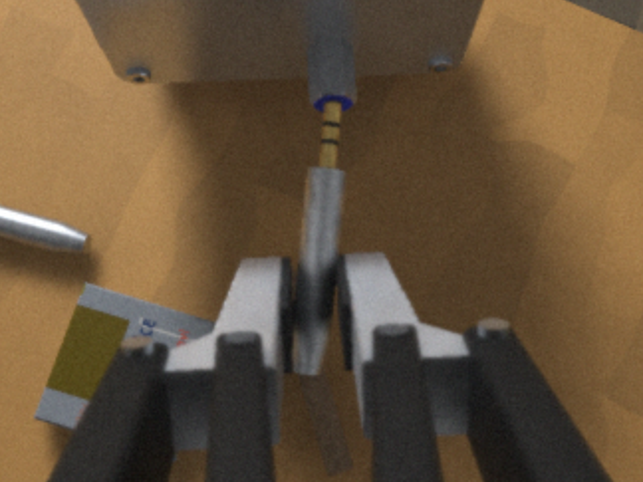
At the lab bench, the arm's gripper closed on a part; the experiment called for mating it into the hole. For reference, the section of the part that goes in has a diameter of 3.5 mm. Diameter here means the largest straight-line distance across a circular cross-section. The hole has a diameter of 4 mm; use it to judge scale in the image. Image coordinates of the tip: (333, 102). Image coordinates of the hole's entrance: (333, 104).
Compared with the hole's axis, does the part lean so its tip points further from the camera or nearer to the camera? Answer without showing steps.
nearer
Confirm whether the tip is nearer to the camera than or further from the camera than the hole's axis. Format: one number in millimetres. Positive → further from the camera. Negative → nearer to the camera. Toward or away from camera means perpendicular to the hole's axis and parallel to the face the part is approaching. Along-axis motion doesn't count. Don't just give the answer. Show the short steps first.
Tip at (333, 102), hole at (333, 104)
Gap along the axis ≈ 1.7 mm
Pushed straight in, it lands at (333, 95)
Its miss has a component of 8.9 px nearer to the camera
Scale that way ≈ 2.17 px/mm
Offset = 8.9 / 2.17 = 4.1 mm
Answer: -4.1
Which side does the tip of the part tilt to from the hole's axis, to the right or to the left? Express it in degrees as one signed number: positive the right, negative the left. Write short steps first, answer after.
Tip at (333, 102)
50 mm back along its center line: (309, 345)
If it were straight, that would be at (347, 343)
The difference has a component of 38.5 px to the left
At about 5.0 px/mm, that's 38.5 / 5.0 = 7.7 mm
Its back end leans asin(7.7 / 50) = 9° that way, so its tip points to the right
Answer: 9
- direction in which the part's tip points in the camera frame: [0.10, -0.99, -0.03]
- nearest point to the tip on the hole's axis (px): (333, 111)
